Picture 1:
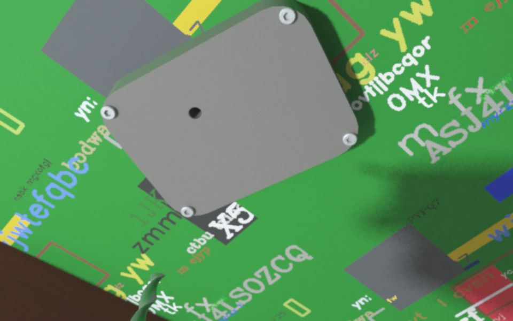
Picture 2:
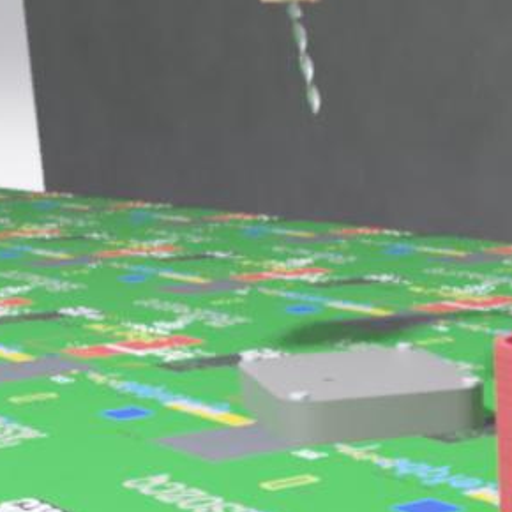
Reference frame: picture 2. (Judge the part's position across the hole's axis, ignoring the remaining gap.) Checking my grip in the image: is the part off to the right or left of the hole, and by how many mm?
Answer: Right, 1 mm
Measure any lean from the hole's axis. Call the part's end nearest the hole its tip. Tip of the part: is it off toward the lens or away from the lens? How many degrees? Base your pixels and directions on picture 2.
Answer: Away from the lens, 2°
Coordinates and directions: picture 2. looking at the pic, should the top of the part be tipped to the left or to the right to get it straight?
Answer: right
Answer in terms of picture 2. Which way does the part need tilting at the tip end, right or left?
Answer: Left
